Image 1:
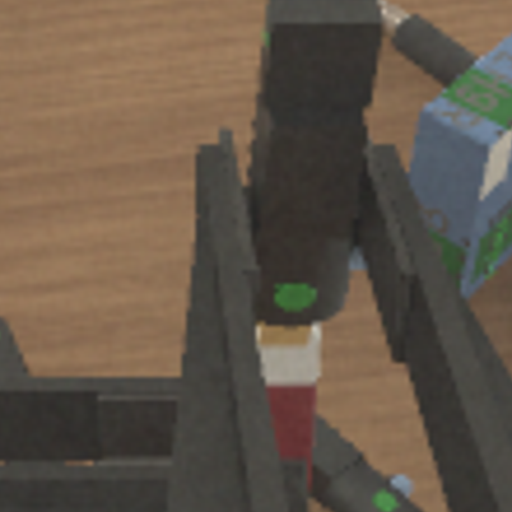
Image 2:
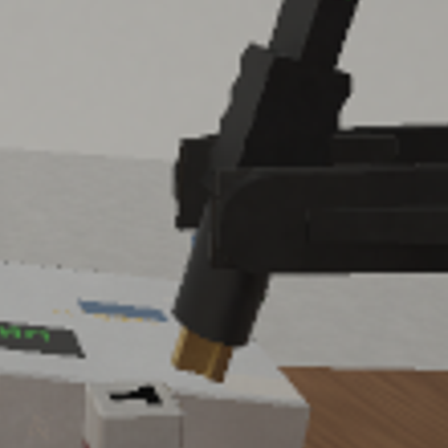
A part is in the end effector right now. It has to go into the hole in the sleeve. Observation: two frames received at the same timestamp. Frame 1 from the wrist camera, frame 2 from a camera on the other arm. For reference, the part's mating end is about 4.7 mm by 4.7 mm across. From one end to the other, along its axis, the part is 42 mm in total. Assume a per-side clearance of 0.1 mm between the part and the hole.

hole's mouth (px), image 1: [273, 308]
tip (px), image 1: [281, 326]
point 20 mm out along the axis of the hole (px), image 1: [282, 141]
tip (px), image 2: [194, 370]
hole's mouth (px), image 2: [134, 395]
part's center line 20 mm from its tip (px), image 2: [257, 183]
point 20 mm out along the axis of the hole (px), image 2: [143, 205]
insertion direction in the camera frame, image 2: [0.01, 0.94, 0.34]
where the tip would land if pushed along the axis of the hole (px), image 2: [192, 393]
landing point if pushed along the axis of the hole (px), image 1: [280, 347]
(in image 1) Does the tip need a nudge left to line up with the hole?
yes
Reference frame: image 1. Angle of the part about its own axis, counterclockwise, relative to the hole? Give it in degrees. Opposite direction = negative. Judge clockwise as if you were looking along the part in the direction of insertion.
0.0
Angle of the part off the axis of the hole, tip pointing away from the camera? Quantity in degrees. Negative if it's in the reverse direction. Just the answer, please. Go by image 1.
14.7
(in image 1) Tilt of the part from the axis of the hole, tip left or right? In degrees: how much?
2.9° left
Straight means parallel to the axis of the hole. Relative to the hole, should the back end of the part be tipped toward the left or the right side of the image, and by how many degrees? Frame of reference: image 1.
Toward the left side, 2.9 degrees
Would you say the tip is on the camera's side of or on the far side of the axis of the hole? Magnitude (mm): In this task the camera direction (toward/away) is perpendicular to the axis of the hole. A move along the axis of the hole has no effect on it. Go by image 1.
6 mm to the camera's side
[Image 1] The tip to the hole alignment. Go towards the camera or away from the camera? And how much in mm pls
6 mm away
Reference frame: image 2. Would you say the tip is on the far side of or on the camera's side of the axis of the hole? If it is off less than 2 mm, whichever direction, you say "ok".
ok
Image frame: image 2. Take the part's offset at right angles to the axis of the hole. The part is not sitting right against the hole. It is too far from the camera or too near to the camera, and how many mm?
Too far from the camera, by 1 mm.
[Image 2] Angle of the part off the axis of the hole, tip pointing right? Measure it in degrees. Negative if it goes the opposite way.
-14.3
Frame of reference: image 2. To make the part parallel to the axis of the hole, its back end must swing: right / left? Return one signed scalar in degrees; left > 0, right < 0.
14.3
